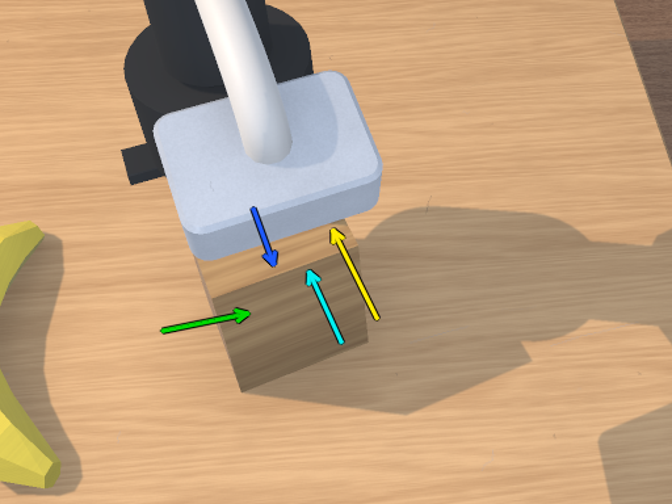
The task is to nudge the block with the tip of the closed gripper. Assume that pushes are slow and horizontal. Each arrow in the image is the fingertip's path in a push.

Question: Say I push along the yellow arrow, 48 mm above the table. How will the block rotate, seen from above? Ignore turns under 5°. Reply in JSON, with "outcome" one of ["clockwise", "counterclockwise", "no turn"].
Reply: {"outcome": "counterclockwise"}
